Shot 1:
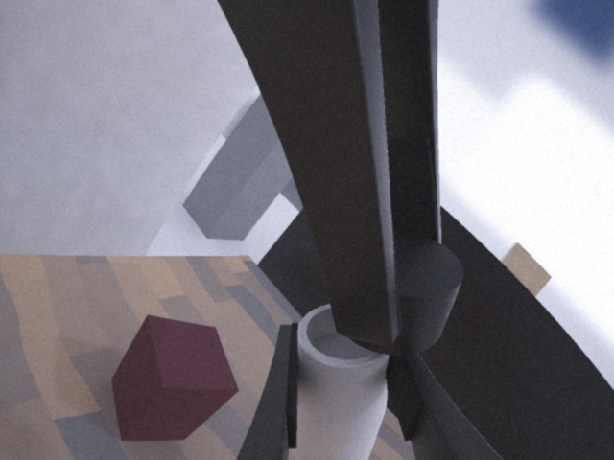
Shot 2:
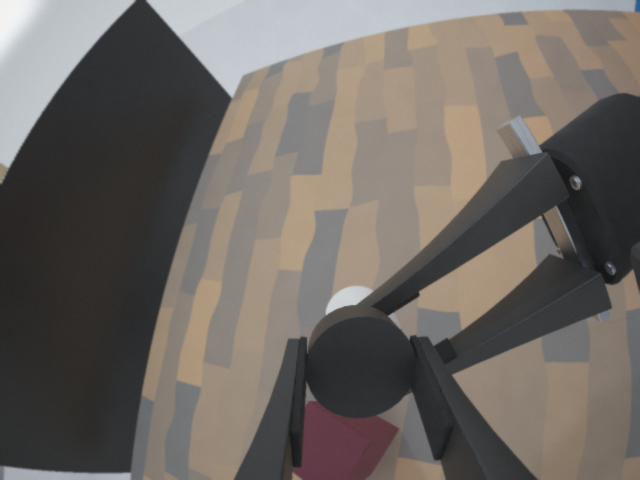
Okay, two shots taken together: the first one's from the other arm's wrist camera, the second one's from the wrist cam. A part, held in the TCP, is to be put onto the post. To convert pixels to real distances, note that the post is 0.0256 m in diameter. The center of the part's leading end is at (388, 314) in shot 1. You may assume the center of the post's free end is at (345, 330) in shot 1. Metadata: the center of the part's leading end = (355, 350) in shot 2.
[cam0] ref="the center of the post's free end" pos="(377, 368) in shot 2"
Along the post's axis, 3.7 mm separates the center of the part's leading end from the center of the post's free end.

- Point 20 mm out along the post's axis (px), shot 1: (351, 267)
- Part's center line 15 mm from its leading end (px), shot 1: (400, 267)
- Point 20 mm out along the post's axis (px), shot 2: (388, 395)
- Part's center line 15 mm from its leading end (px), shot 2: (360, 366)
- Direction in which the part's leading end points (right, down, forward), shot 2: [0.01, 0.01, 1.00]
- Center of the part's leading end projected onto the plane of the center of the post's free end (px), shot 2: (354, 346)
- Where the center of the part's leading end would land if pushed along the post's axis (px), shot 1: (386, 324)
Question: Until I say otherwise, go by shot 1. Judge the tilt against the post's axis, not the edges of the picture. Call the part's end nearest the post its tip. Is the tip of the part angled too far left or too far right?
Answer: Too far left
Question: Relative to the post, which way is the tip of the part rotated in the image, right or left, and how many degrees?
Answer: Left, 3 degrees
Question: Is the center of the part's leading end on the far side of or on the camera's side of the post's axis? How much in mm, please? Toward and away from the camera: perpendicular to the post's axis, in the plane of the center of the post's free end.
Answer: Far side, 4.8 mm
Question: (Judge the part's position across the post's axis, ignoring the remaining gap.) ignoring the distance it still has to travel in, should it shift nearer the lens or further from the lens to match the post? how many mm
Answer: nearer the lens, 4.8 mm
